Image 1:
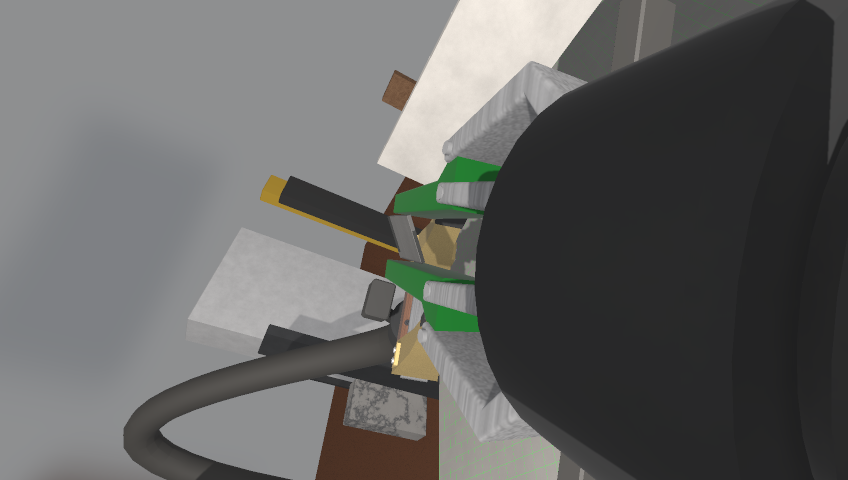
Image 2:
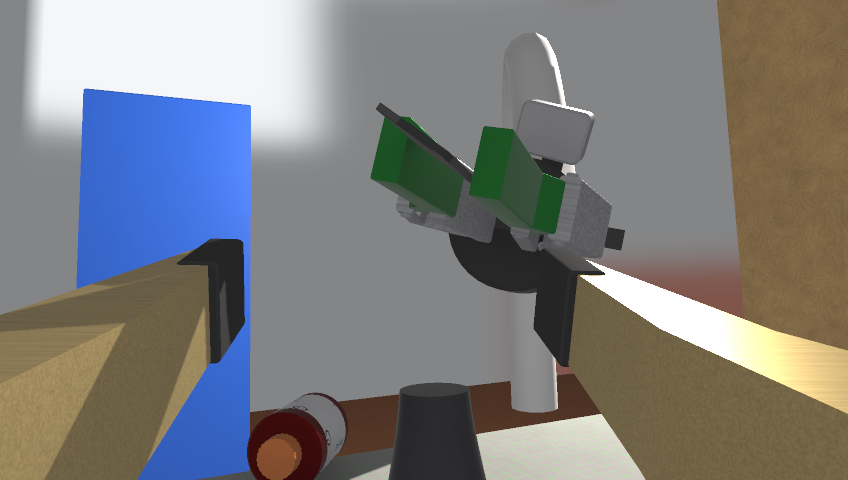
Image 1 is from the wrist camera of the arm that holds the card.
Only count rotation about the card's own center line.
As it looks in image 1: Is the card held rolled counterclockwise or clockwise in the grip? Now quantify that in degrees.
26° counterclockwise

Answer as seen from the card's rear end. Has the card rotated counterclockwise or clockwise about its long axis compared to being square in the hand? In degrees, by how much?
26° counterclockwise
